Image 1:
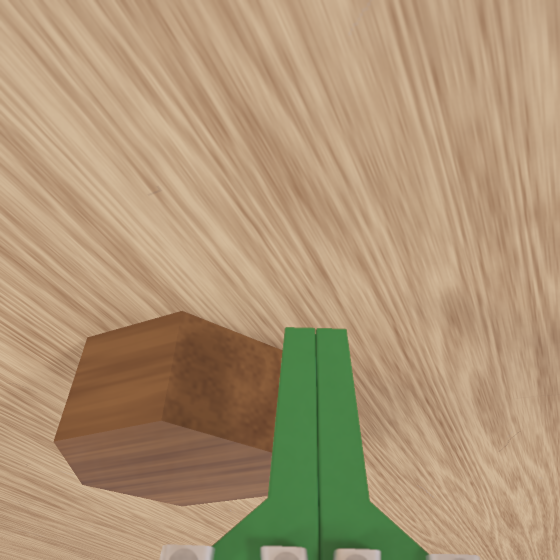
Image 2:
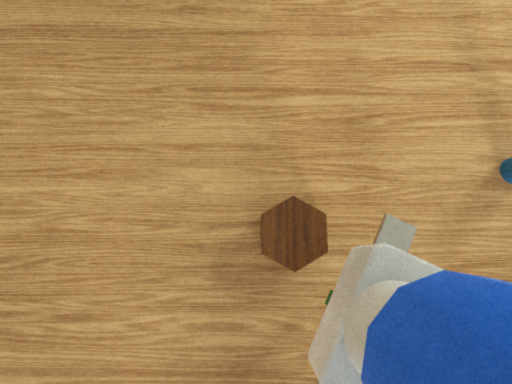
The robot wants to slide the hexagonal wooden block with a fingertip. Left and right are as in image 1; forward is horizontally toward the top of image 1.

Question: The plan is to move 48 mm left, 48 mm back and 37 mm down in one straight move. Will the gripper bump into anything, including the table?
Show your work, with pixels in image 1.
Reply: Path of the gripper's tip: [314, 340] to [160, 322]
Height above the table: 22 mm to -14 mm
After 31 mm, a finger hits the hexagonal wooden block at [180, 426].
Answer: Yes
